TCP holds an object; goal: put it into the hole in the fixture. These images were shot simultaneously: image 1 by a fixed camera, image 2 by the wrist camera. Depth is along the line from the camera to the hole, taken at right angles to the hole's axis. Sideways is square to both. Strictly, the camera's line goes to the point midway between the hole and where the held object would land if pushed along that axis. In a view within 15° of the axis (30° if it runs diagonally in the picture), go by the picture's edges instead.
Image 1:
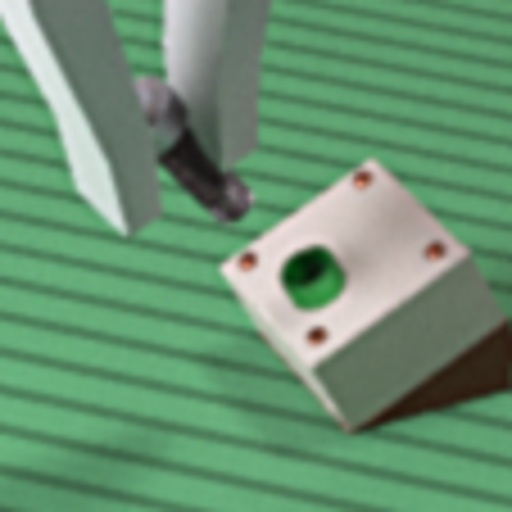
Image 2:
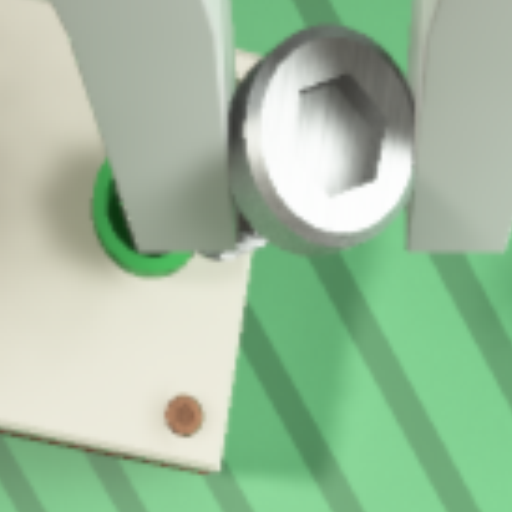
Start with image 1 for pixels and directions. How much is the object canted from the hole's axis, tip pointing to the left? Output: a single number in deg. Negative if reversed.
-11
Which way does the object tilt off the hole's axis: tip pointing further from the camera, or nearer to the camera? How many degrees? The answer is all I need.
further, 4 degrees
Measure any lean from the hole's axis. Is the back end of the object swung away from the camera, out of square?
No
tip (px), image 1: (234, 206)
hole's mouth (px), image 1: (306, 268)
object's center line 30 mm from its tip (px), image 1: (152, 124)
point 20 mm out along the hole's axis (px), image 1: (268, 204)
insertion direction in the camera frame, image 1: [0.30, 0.60, 0.74]
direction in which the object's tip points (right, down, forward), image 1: [0.42, 0.45, 0.78]
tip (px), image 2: (214, 206)
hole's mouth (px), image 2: (150, 205)
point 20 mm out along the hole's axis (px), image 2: (159, 174)
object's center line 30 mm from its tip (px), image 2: (312, 151)
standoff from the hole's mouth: 23.0 mm
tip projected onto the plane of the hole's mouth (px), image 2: (198, 238)
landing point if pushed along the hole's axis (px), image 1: (279, 279)
